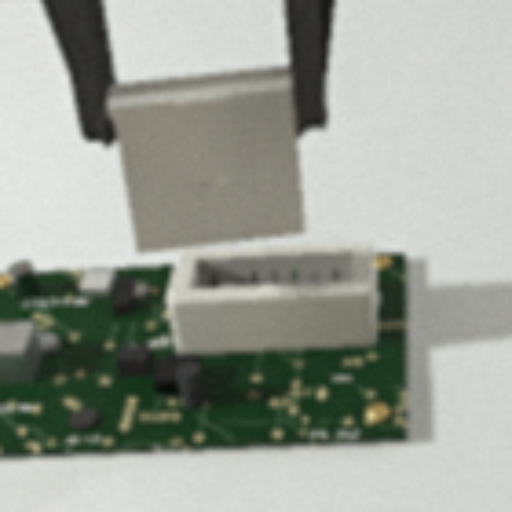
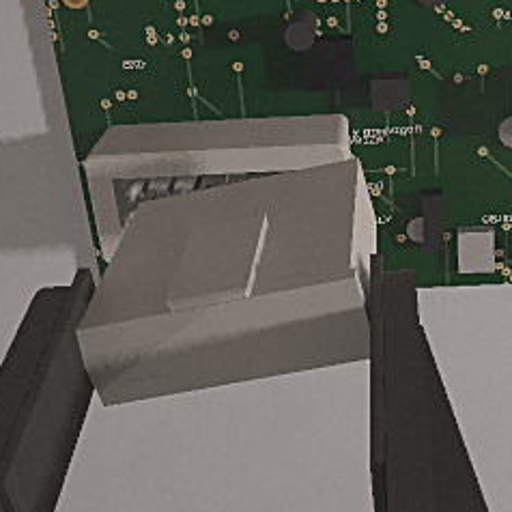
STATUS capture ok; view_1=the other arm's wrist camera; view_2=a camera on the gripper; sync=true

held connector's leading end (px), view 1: x=220, y=231
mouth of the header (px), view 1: x=272, y=269
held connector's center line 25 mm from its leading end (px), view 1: x=204, y=110
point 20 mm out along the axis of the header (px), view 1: x=260, y=183
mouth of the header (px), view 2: x=220, y=206
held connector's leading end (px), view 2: x=258, y=211
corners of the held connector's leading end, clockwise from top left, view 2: x=139, y=201, x=358, y=156, x=377, y=221, x=165, y=263
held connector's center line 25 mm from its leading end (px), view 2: x=231, y=318
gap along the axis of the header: 13 mm
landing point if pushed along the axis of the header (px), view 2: x=268, y=174
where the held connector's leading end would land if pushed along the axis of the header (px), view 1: x=229, y=286
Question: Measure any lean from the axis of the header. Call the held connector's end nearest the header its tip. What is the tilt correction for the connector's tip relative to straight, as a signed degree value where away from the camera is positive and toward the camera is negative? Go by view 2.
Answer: +3°
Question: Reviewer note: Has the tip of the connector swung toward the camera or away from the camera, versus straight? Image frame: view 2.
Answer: The tip has swung 3° toward the camera.
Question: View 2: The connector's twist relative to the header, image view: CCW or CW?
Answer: CCW
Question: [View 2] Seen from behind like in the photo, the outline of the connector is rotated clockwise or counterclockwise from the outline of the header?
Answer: counterclockwise
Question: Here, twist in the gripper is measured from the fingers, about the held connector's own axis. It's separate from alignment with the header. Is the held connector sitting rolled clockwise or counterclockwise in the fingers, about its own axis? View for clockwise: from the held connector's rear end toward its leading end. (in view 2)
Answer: counterclockwise
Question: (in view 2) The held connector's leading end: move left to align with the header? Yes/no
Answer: yes
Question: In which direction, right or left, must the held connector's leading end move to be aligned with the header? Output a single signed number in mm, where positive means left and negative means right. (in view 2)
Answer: 6
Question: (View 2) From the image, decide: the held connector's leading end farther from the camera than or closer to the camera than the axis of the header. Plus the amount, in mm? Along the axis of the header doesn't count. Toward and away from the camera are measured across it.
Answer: closer, 8 mm
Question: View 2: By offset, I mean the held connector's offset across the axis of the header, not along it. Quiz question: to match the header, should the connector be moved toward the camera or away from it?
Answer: Away from it
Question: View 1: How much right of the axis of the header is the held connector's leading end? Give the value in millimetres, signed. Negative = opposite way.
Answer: -9
